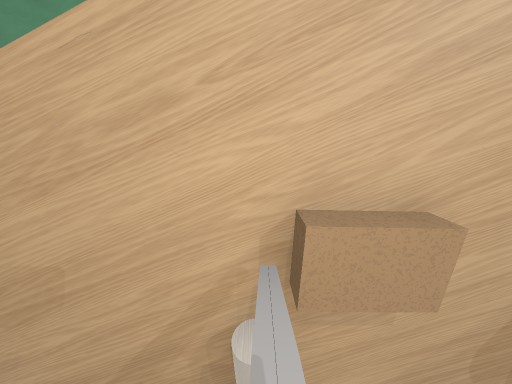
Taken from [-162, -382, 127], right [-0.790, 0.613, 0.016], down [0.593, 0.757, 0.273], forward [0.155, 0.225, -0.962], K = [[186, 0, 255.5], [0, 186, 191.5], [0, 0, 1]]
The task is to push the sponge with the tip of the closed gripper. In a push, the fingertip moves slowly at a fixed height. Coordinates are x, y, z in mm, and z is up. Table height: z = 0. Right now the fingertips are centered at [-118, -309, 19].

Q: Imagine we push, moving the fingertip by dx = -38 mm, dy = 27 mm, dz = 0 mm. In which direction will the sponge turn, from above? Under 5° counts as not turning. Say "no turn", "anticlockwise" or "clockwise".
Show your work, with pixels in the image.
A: The push goes from [267, 268] to [334, 265].
In the image, it goes mostly right.
The center of mass is at [365, 259]. Projected to the push's height, it's at [369, 264].
The push's line passes through the center of mass.
Pushing right, through the center of mass, slides it with almost no turn.
Answer: no turn
